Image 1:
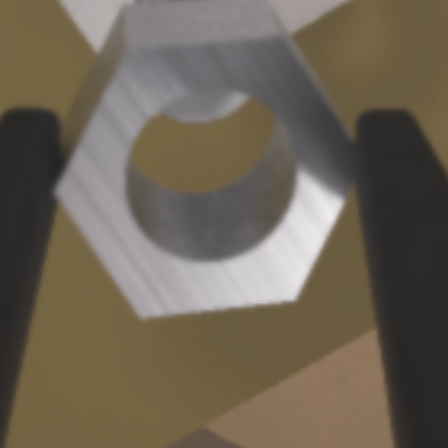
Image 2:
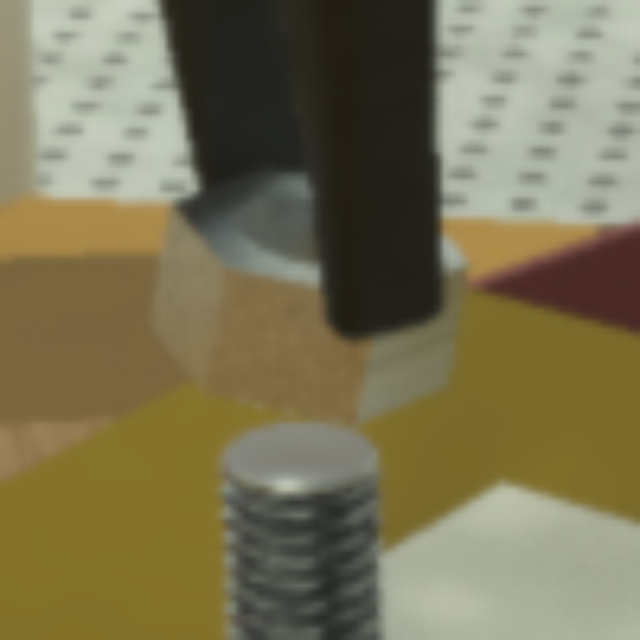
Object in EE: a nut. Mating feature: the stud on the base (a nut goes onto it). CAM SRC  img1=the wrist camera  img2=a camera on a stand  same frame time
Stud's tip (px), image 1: [196, 65]
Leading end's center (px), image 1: [198, 116]
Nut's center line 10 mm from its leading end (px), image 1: [208, 159]
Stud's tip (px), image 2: [299, 452]
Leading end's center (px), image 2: [297, 357]
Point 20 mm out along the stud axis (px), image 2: [294, 265]
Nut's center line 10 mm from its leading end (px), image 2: [313, 265]
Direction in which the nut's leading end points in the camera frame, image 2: [-0.12, 0.92, 0.36]
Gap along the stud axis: 10.2 mm
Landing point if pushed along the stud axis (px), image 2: [299, 452]
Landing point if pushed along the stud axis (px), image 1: [197, 65]
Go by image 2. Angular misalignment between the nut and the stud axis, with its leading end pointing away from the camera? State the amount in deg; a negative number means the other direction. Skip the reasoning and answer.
1
